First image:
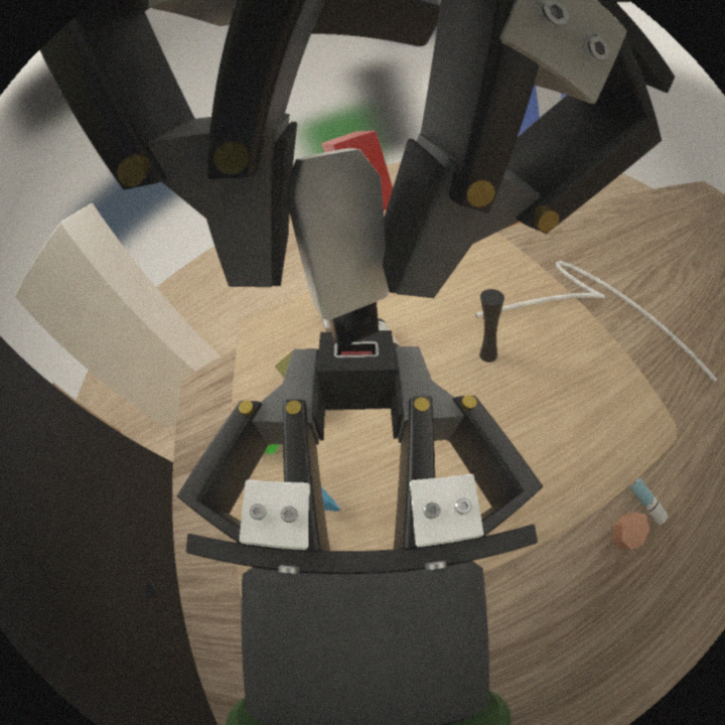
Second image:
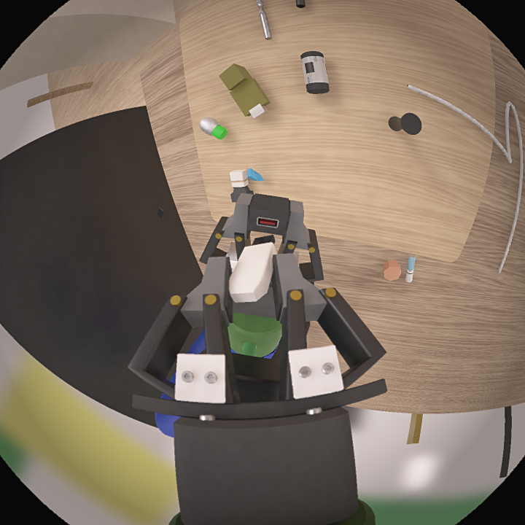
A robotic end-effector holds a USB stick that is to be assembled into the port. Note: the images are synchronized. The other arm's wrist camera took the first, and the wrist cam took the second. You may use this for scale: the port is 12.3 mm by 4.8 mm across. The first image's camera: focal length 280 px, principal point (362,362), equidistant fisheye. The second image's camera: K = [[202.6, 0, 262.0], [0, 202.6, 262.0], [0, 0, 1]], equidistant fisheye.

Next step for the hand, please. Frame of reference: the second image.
Swing the USB stick's rear end 6.0 degrees to the right and 2.6 degrees away from the viewer, pivoting on its tip. Turn it 25.4 degrees clockwise, as seen from its rear end. Shift the USB stick 0.50 cm toward the viewer. Then push it straight in.
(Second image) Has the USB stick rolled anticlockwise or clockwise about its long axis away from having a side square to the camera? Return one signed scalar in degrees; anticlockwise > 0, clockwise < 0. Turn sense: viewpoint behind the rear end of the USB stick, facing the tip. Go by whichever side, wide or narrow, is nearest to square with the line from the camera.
35.9
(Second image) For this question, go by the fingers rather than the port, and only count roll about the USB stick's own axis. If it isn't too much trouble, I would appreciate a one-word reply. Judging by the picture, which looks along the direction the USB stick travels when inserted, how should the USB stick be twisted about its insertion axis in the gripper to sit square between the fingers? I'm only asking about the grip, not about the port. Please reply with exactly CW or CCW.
CW
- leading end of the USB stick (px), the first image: (356,335)
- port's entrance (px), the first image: (356,349)
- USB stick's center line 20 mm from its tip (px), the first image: (346,271)
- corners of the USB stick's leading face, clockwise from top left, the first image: (333,339), (371,323), (379,332), (339,349)
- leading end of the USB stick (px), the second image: (265,239)
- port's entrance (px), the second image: (267,222)
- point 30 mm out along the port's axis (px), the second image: (262,252)
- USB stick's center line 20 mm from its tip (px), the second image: (257,259)
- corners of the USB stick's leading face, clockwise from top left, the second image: (254,237), (273,234), (275,240), (257,244)
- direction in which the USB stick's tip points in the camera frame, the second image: [0.21, -0.62, 0.76]
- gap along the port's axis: 1.14 cm
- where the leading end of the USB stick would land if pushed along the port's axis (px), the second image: (266,229)
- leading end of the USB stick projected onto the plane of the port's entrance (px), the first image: (357,361)
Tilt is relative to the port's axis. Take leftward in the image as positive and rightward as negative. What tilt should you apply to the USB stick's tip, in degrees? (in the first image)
5.9°
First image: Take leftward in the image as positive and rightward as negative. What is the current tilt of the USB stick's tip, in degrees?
-5.9°
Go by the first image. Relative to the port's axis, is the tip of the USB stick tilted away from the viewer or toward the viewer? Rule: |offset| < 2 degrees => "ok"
toward
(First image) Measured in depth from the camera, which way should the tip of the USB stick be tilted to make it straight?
Away from the camera
